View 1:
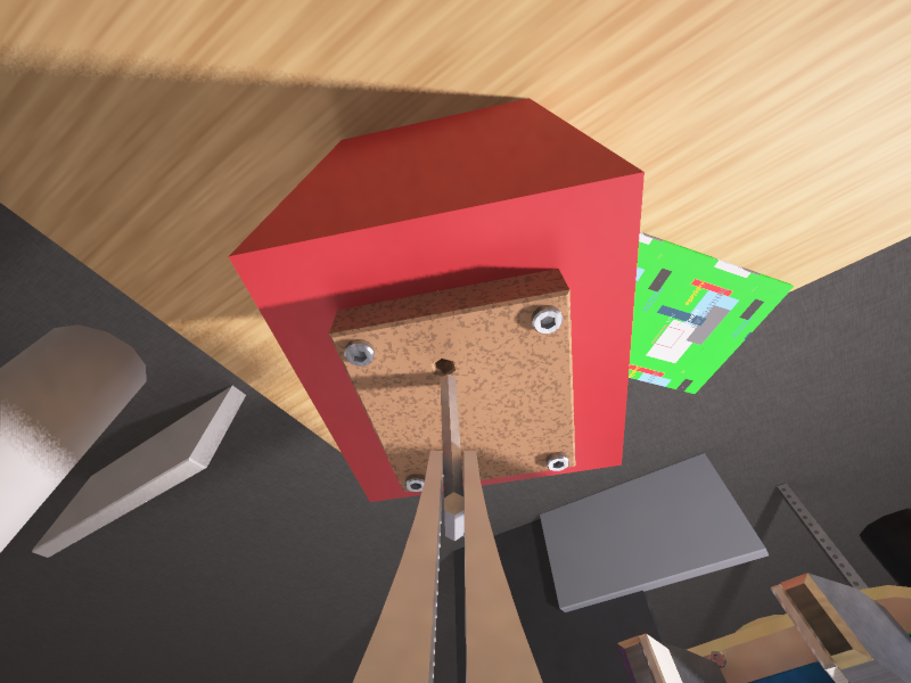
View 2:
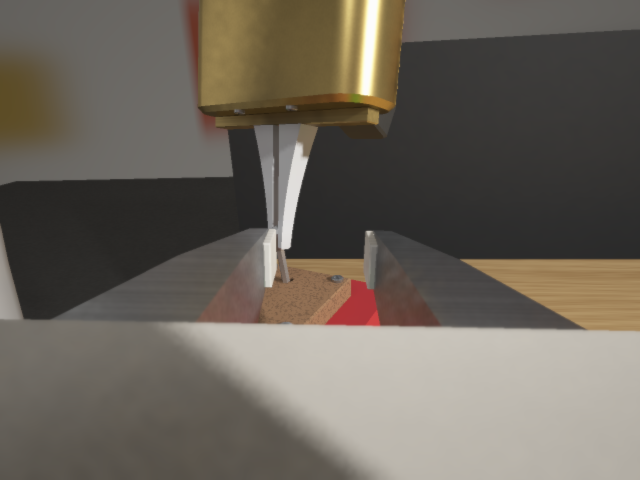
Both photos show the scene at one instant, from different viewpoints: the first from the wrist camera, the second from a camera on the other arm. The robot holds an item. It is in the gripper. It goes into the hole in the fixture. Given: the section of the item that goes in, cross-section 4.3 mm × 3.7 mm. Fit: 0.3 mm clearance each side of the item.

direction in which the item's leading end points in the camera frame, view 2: [0.12, 0.88, 0.47]
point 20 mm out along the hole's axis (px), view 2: [286, 244]
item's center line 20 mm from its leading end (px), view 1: [451, 455]
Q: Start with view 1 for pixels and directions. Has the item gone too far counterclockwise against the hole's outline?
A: No
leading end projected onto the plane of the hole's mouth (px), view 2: [286, 281]
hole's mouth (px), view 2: [288, 279]
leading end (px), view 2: [286, 281]
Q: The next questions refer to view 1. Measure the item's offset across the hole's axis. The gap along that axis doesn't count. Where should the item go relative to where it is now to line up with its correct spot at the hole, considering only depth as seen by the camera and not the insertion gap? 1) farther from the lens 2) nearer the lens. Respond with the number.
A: 2
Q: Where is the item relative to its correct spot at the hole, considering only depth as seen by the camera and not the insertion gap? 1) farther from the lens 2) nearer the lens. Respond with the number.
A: 1
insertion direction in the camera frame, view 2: [0.04, 0.93, 0.35]
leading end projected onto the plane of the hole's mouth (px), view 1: [447, 377]
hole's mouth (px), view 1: [443, 367]
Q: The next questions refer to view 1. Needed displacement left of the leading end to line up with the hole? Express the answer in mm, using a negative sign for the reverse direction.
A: 1.0
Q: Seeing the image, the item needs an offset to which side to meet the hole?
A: The left
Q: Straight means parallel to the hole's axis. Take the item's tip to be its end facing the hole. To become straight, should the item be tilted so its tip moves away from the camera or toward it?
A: It should be tilted so its tip moves away from the camera.
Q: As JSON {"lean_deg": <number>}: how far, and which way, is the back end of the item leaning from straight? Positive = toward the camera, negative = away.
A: {"lean_deg": -8.6}
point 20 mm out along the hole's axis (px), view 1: [444, 434]
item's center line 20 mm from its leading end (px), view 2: [279, 248]
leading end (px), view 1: [447, 379]
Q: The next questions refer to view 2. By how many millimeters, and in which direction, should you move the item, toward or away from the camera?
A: 3.0 mm away from the camera
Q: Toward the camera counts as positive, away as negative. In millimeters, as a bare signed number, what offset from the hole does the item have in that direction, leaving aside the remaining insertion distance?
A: 3.0
